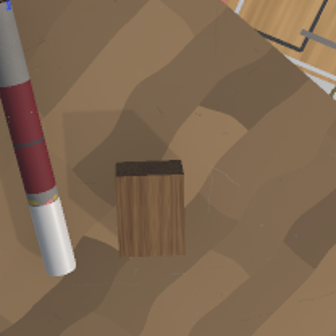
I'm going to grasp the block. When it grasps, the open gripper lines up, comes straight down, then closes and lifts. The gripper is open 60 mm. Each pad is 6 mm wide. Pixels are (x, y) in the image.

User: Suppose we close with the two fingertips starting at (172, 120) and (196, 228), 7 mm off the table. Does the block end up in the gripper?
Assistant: No.
